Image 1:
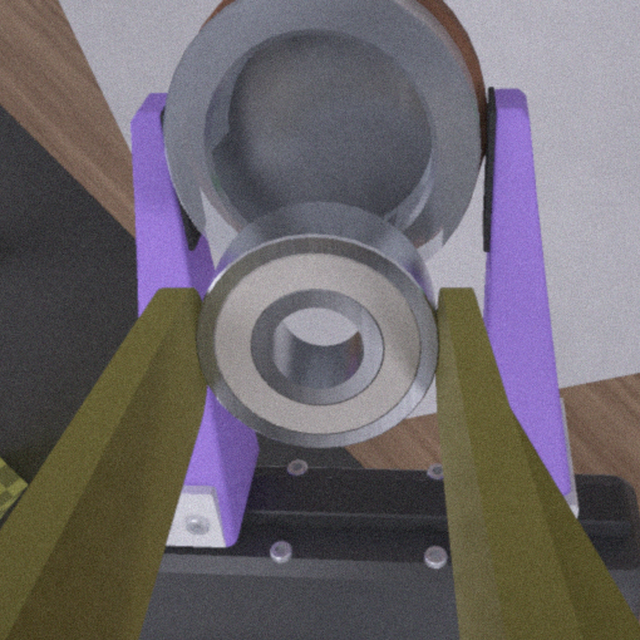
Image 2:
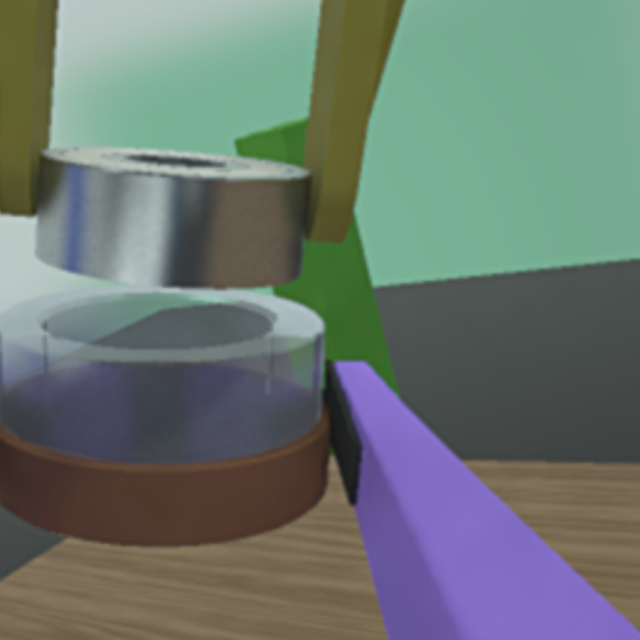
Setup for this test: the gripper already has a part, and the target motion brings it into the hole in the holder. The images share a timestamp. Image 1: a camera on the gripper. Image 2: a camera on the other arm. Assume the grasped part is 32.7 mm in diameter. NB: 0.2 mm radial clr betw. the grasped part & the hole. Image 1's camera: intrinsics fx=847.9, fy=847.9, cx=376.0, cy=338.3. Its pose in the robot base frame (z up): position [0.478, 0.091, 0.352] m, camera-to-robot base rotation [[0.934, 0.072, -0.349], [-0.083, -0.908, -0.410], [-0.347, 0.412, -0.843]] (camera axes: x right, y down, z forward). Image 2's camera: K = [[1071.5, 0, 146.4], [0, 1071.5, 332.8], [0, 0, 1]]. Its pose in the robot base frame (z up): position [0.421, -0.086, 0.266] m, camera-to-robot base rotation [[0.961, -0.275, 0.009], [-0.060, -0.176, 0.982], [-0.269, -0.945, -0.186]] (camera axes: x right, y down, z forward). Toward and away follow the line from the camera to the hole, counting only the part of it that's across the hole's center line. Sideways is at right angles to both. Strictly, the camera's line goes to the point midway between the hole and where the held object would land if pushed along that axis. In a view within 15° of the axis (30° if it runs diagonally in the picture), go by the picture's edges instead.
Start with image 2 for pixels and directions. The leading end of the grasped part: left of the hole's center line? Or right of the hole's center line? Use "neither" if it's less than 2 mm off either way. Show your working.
Leading end at [167, 260], hole at [158, 317]
Gap along the axis ≈ 12.0 mm
Pushed straight in, it lands at [167, 354]
Its miss has a component of 9.1 px right
Scale that way ≈ 7.43 px/mm
Offset = 9.1 / 7.43 = 1.2 mm
Final answer: neither
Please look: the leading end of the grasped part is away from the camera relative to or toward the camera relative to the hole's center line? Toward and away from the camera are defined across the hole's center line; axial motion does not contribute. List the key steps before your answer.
Image 2: leading end at [167, 260], hole at [158, 317]
Image 1: leading end at [323, 308], hole at [319, 152]
Let g be the gap along the axis, d the offset away from image 2's camera, and s the offset to the right in image 2
s ≈ 1.2 mm
In image 2 it looks 7.0 mm out along the axis: 0.97 g + 0.24 d = 7.0
In image 1 it looks 19.7 mm out along the axis: 0.32 g - 0.84 d - 0.43 s = 19.7
Solving: g = 12.0 mm, d = -19.5 mm
Final answer: Toward
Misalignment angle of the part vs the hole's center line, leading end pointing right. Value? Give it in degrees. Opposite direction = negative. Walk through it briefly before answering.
Leading end at [167, 260]
10 mm back along its center line: [174, 179]
If it were straight, that would be at [168, 178]
The difference has a component of 6.1 px right
At about 8.29 px/mm, that's 6.1 / 8.29 = 0.7 mm
Its rear end leans asin(0.7 / 10) = 4° that way, so its leading end points left
Final answer: -4
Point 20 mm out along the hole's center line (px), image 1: [298, 199]
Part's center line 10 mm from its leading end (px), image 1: [318, 341]
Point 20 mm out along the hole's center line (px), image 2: [158, 177]
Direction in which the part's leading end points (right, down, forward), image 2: [-0.07, 0.97, 0.25]
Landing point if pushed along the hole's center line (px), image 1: [333, 274]
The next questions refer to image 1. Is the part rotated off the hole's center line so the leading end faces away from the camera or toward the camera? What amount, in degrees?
Away, 2 degrees
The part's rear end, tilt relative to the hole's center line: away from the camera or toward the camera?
Toward
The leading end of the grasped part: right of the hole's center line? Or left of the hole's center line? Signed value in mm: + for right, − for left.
8.3
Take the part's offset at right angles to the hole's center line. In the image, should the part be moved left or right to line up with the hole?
Left
